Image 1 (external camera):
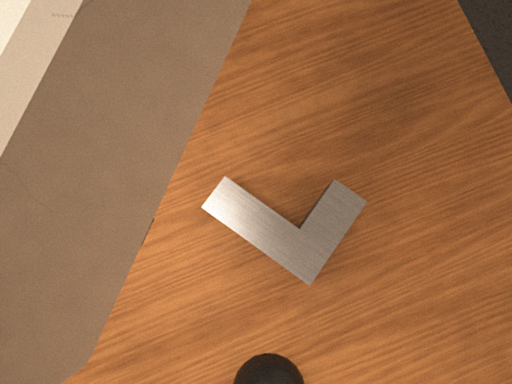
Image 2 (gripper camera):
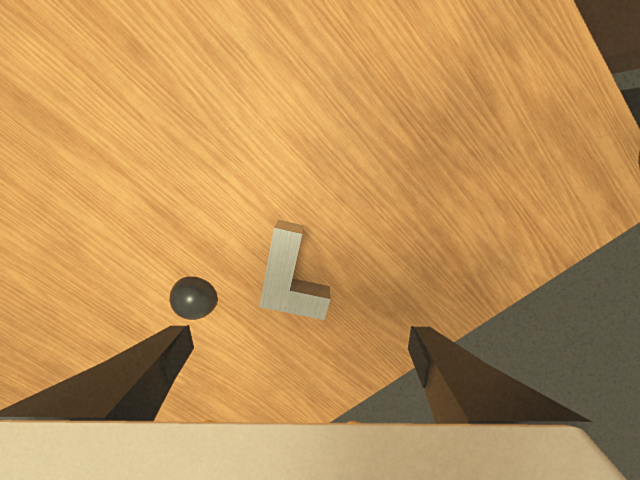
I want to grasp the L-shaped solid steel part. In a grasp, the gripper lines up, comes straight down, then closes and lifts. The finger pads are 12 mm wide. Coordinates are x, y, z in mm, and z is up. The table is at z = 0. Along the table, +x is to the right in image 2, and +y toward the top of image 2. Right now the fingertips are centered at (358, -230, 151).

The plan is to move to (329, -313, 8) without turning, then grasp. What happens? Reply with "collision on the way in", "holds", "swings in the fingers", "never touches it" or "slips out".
slips out
